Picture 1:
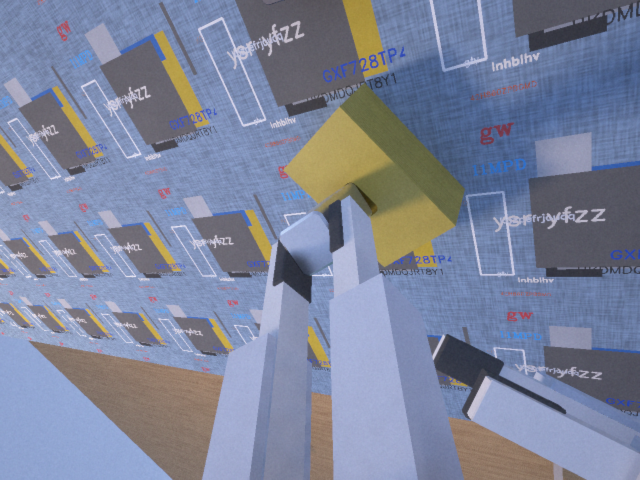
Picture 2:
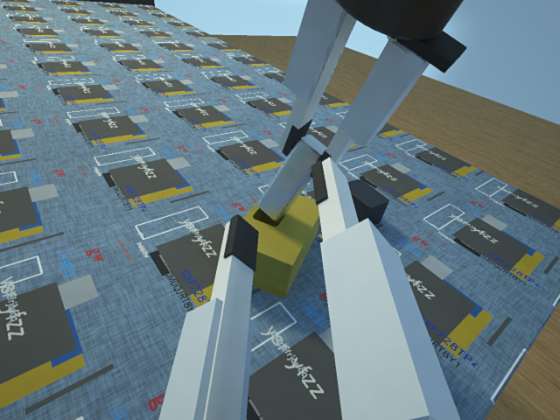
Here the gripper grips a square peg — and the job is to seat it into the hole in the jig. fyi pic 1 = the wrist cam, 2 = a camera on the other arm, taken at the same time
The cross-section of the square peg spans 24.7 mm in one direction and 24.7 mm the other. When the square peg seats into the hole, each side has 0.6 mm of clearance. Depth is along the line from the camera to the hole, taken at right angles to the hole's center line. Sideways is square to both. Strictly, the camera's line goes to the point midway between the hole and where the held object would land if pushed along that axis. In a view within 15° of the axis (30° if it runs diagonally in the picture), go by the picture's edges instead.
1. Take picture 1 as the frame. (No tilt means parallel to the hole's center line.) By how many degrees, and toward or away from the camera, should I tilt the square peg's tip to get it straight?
21 degrees, toward the camera.
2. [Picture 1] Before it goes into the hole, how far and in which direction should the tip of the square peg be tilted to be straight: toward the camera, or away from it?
21° toward the camera
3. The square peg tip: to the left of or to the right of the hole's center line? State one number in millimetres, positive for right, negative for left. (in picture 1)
-2.0
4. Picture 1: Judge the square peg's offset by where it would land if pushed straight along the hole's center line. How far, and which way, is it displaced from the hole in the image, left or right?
2.0 mm left
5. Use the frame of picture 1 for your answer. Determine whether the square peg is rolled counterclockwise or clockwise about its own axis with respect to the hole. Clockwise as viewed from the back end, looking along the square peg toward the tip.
Clockwise
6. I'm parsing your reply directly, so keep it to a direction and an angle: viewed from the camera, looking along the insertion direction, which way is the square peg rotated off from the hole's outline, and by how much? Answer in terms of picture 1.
clockwise 9°
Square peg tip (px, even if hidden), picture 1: (347, 207)
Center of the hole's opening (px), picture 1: (352, 205)
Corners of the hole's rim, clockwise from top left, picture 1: (326, 201), (351, 180), (380, 209), (354, 228)
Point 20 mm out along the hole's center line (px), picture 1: (341, 222)
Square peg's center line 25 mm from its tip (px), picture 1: (338, 217)
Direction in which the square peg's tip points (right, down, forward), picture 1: [0.28, -0.30, 0.91]
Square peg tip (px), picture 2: (271, 209)
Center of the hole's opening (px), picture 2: (269, 215)
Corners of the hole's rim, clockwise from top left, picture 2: (262, 203), (287, 212), (276, 227), (251, 217)
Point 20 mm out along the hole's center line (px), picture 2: (272, 198)
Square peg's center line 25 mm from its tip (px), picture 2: (284, 190)
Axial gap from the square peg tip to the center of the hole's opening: 5.4 mm
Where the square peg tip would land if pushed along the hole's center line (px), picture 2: (270, 213)
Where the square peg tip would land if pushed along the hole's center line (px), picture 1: (350, 203)
